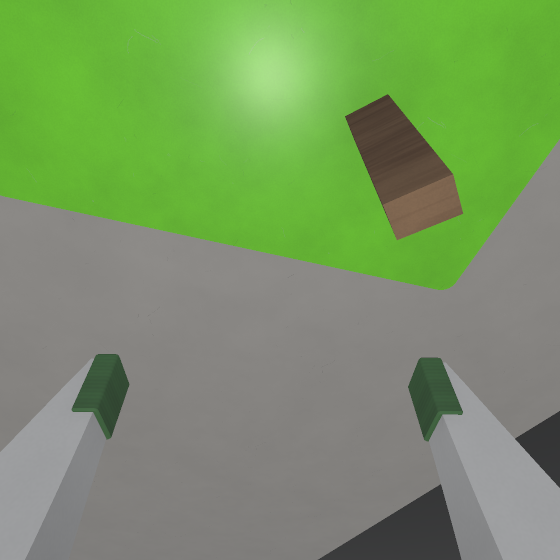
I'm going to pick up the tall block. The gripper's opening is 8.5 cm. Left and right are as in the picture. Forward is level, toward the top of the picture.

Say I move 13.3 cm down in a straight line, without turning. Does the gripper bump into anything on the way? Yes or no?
Yes
